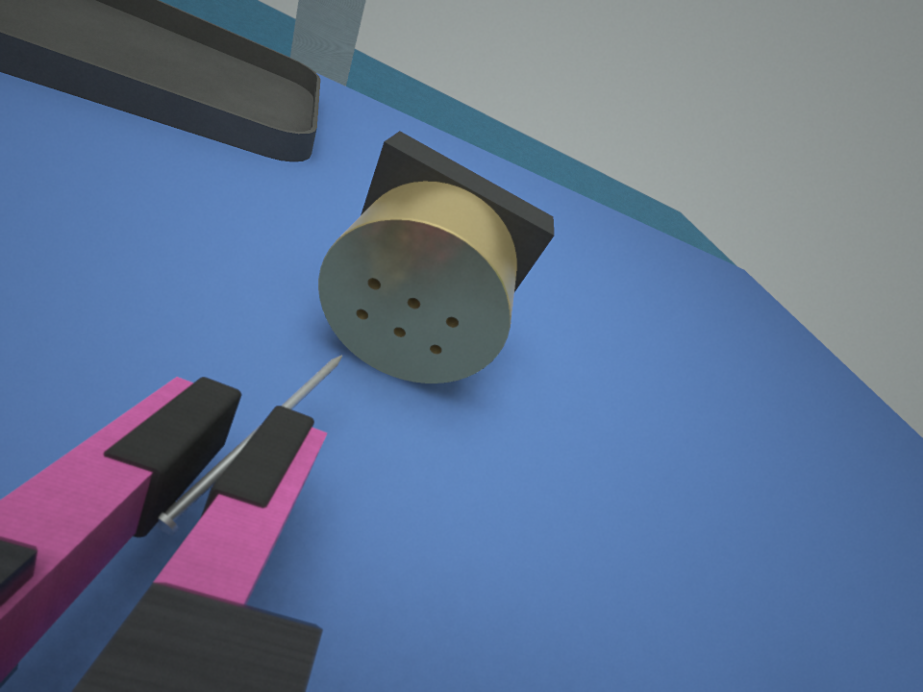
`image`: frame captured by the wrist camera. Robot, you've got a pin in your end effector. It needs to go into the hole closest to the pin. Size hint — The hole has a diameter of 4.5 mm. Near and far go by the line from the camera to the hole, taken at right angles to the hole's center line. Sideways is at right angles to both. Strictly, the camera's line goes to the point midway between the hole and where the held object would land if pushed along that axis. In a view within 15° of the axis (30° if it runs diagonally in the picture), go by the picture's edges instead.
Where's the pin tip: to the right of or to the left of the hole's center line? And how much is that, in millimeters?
Right, 2 mm
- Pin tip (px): (342, 355)
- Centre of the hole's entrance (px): (362, 314)
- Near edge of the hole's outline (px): (364, 310)
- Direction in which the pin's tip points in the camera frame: [0.35, -0.50, 0.79]
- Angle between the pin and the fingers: 25°
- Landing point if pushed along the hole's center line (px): (366, 316)
